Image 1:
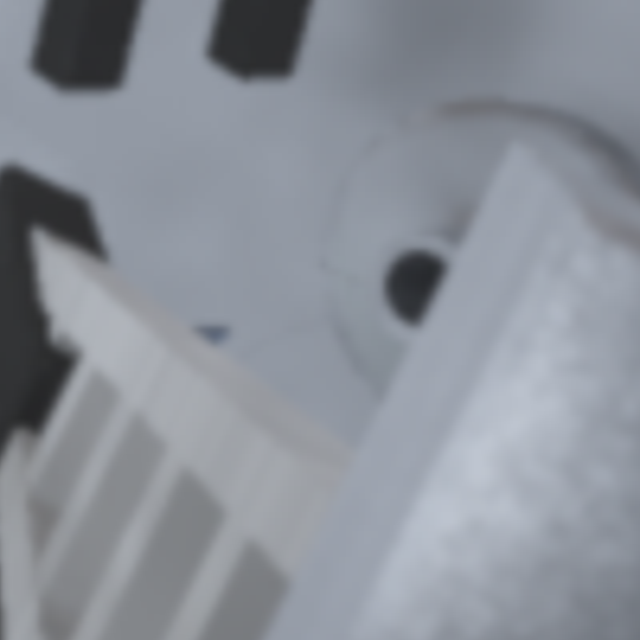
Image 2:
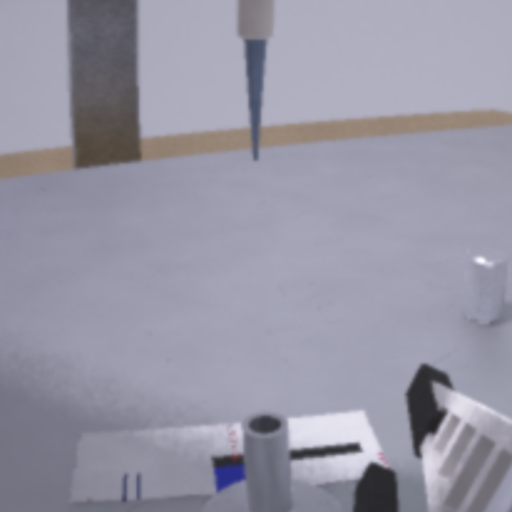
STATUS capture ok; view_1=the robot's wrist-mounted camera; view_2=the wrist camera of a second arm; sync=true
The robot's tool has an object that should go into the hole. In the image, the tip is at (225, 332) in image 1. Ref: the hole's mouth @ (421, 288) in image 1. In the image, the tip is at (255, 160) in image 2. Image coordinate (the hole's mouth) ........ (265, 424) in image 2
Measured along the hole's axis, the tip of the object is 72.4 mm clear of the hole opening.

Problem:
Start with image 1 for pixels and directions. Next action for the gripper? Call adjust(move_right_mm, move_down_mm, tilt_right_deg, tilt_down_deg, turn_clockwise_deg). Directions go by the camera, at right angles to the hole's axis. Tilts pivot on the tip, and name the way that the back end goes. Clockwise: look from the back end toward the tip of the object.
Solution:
adjust(-0.1, 0.0, 0, 0, 0)
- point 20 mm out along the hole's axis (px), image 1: (376, 298)
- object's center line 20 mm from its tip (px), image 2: (255, 75)
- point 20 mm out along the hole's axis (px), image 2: (261, 360)
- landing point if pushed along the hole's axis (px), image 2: (264, 424)
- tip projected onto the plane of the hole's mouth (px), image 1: (421, 288)
